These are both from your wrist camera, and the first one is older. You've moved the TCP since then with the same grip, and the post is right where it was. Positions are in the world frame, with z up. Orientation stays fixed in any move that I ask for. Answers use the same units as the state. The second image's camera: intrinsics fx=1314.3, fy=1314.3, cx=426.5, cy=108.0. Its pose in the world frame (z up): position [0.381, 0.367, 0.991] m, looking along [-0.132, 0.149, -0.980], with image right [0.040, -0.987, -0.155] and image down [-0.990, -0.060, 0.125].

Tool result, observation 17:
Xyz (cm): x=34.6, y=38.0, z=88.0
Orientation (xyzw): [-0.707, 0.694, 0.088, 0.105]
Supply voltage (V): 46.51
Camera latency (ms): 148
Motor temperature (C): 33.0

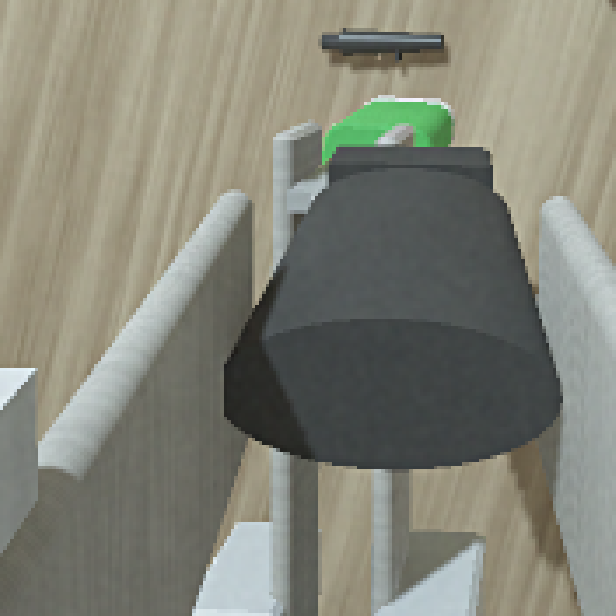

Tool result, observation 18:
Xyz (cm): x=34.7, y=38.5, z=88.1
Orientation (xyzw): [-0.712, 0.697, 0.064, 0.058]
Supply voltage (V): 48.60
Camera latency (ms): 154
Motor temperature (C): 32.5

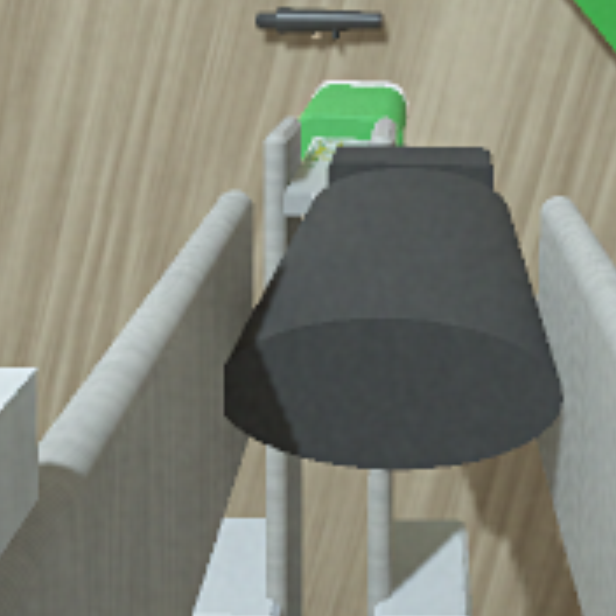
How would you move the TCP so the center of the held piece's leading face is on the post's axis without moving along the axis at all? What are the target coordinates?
x=34.5, y=39.6, z=88.3
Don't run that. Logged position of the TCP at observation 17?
x=34.6, y=38.0, z=88.0
